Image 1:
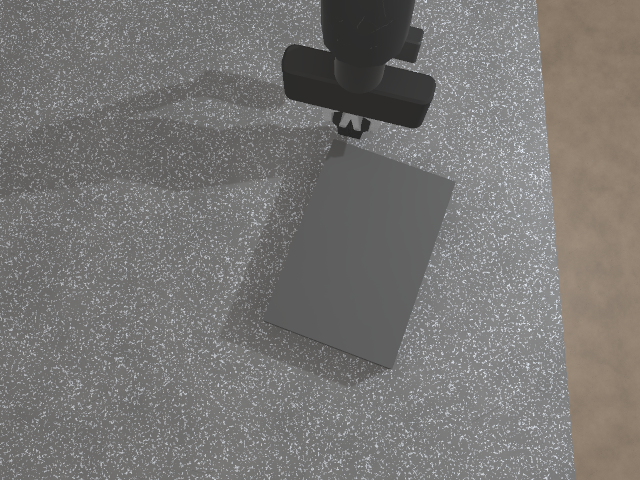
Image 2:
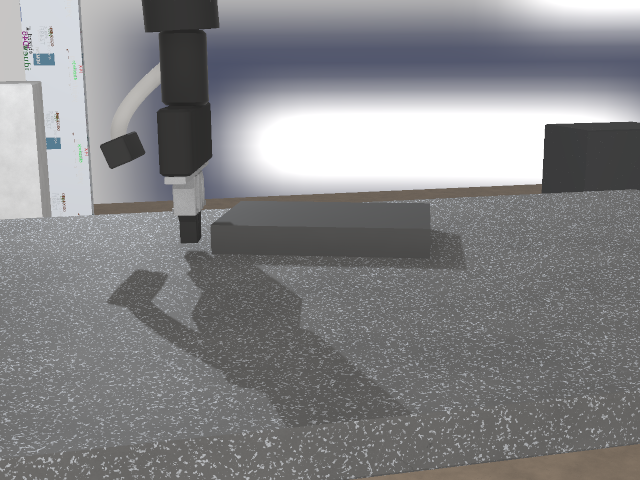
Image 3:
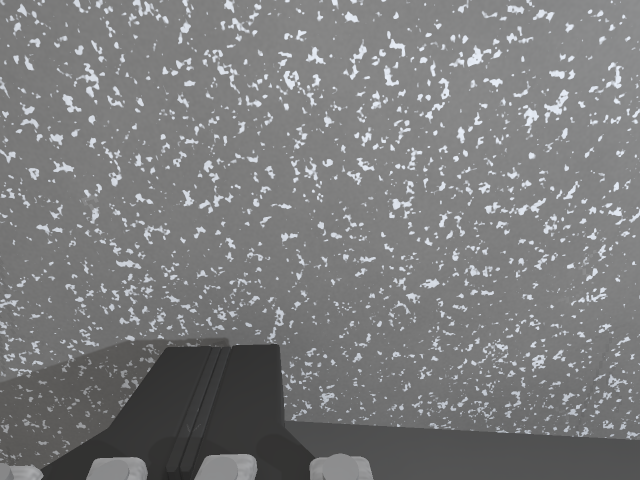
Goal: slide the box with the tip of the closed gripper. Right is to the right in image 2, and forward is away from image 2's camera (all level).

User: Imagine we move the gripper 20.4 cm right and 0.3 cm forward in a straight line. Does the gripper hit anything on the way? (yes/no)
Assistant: yes
